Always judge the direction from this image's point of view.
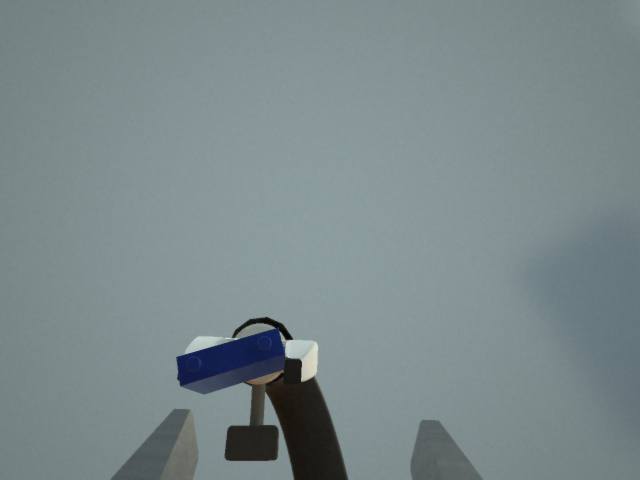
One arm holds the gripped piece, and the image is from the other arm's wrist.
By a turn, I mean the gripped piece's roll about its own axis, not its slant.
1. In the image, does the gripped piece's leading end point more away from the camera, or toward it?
Toward

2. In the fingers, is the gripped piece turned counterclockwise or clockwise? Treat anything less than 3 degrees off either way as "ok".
Counterclockwise
